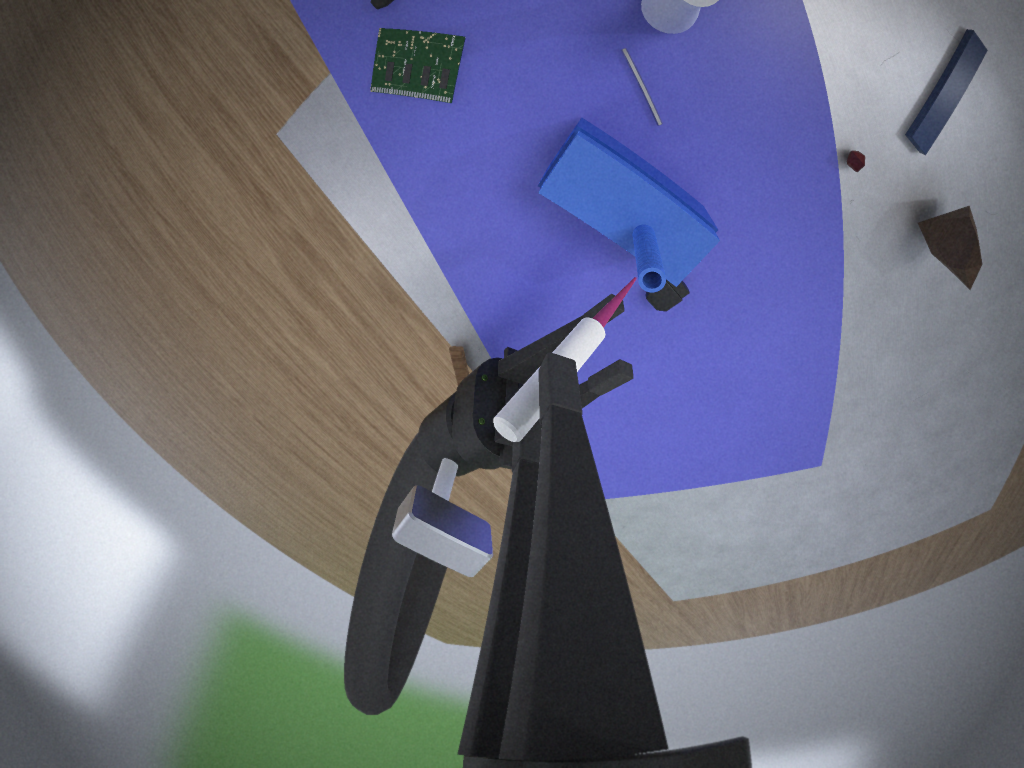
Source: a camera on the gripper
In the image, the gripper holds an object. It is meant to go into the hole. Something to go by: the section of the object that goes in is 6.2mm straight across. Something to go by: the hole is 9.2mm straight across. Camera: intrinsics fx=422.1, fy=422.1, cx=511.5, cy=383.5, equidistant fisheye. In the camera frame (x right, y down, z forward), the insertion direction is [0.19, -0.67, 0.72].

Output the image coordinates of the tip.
(635, 278)

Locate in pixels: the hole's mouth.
(652, 280)

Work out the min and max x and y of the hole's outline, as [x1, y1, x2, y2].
[642, 271, 661, 288]

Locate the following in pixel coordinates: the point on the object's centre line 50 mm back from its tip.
(577, 347)

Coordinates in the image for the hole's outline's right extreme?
(661, 279)

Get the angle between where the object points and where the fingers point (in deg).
37.7°

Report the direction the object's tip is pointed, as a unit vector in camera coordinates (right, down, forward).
[0.60, -0.66, 0.46]

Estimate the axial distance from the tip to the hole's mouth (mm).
10.9 mm

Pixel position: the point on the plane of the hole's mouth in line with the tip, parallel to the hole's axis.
(634, 267)

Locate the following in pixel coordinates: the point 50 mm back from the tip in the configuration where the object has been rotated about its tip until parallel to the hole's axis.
(641, 346)

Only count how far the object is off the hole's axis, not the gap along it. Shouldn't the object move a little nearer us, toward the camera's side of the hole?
No

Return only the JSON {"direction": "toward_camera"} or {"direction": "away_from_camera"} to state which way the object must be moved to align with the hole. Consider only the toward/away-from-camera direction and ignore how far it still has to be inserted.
{"direction": "away_from_camera"}

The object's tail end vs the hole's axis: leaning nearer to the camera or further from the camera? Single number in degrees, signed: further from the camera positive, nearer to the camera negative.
2.1

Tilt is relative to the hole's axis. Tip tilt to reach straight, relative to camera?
2.1° away from the camera.

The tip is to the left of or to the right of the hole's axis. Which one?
Left

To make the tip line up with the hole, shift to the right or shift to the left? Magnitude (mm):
Right, 7.6 mm

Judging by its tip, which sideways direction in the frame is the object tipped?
Right

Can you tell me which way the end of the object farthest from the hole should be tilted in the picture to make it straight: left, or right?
Right
